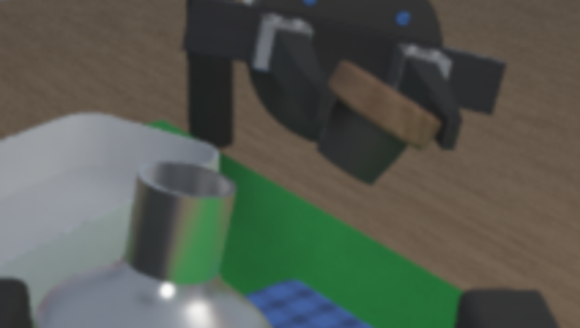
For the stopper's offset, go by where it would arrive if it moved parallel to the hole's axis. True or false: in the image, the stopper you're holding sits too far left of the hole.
False
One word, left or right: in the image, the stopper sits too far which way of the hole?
right
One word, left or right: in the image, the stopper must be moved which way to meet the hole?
left
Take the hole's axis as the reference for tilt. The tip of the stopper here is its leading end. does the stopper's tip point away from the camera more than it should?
no
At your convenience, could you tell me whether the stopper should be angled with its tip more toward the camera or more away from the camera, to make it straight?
Away
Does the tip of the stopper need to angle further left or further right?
Further right
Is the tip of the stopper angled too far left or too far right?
Too far left
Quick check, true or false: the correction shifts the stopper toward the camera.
True
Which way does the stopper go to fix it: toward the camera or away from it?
Toward the camera, 8.4 mm.
